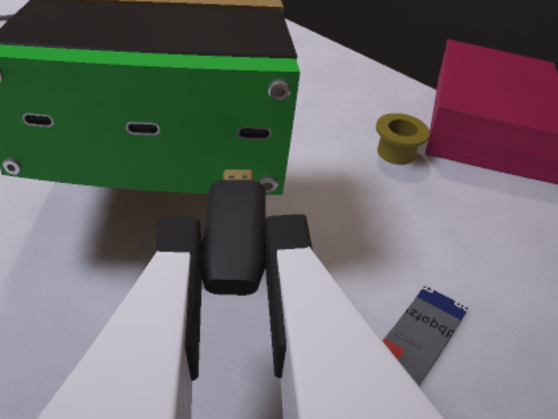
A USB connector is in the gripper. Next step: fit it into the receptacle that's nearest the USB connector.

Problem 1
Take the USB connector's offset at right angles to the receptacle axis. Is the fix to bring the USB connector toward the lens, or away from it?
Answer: Toward the lens, 4.8 mm.

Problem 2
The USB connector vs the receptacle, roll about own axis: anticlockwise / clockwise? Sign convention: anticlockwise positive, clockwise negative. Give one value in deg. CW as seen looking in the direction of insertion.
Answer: 4

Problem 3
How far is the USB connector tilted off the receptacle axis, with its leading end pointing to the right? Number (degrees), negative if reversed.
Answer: 4

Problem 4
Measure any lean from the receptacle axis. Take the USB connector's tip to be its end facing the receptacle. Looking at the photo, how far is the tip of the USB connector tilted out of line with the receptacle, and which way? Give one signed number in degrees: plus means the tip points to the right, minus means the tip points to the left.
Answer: 4°

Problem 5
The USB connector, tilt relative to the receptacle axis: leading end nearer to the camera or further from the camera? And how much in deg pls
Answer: Nearer, 2 degrees

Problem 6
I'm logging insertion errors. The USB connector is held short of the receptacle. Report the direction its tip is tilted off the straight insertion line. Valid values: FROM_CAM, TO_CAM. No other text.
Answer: TO_CAM

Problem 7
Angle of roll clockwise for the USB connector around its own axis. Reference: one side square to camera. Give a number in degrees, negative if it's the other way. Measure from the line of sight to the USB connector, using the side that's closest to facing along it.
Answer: -3
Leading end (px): (238, 172)
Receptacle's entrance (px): (254, 133)
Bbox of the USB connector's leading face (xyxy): [223, 168, 253, 175]
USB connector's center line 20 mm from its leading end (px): (235, 225)
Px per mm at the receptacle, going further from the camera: 2.7
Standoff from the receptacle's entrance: 11.7 mm
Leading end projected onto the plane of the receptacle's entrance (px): (237, 147)
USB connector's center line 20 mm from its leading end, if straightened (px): (241, 223)
